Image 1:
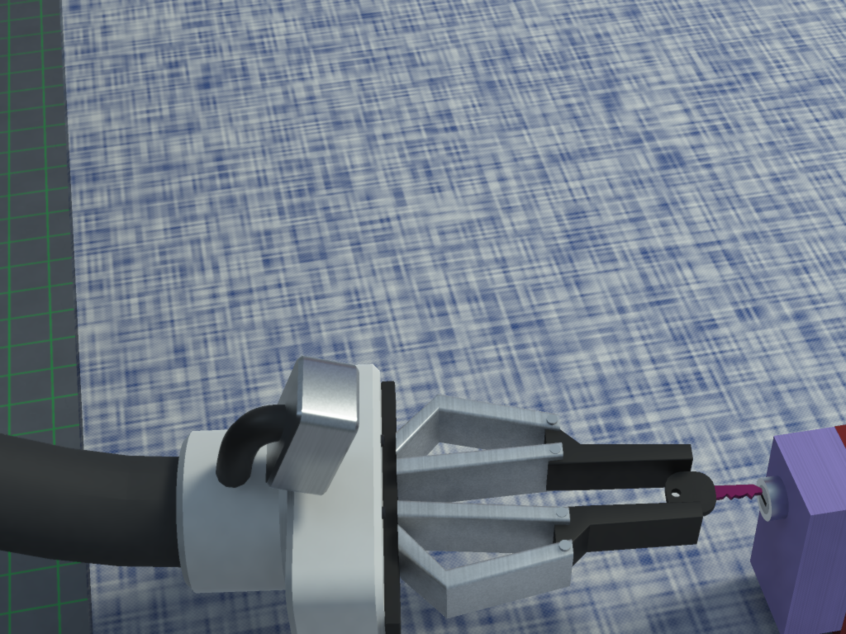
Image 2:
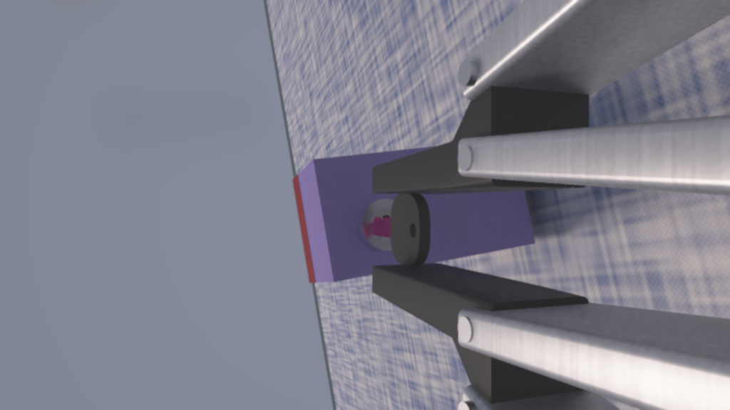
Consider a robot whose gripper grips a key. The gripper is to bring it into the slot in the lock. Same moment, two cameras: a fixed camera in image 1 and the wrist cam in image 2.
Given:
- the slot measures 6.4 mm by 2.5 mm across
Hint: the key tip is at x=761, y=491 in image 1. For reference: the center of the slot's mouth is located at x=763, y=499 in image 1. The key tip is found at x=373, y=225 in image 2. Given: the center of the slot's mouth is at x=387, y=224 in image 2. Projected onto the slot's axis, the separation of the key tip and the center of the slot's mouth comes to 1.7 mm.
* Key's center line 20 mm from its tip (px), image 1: x=712, y=493
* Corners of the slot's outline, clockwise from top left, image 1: x=761, y=491, x=766, y=503, x=766, y=507, x=760, y=495
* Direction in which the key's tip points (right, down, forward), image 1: [1.00, -0.03, 0.00]
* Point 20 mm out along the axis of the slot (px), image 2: x=410, y=217
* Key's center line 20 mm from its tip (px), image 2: x=396, y=227
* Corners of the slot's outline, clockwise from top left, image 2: x=382, y=215, x=389, y=214, x=392, y=233, x=385, y=234
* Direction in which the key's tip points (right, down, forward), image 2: [-0.33, 0.00, 0.94]
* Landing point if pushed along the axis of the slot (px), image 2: x=371, y=226
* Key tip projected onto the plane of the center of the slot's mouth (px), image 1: x=765, y=491

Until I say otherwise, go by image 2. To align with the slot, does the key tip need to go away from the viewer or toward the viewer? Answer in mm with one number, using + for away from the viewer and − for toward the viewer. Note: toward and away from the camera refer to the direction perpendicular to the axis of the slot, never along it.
+6

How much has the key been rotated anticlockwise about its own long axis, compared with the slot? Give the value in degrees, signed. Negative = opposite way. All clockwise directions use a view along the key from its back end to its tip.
-8

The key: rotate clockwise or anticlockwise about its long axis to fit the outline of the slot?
Anticlockwise

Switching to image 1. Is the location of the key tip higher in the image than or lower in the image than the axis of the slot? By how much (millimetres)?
3 mm higher

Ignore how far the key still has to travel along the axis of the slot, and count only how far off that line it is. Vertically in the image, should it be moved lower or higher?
Lower
